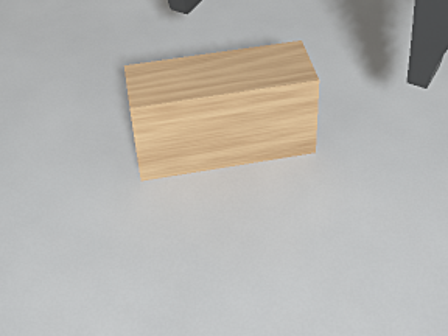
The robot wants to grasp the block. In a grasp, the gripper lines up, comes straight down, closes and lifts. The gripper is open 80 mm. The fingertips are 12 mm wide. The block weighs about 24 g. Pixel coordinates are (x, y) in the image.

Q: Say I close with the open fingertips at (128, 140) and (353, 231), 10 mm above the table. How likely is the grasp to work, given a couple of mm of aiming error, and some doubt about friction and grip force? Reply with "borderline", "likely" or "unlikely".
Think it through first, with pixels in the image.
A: Way in: a finger hits the block at (126, 83).
Answer: unlikely
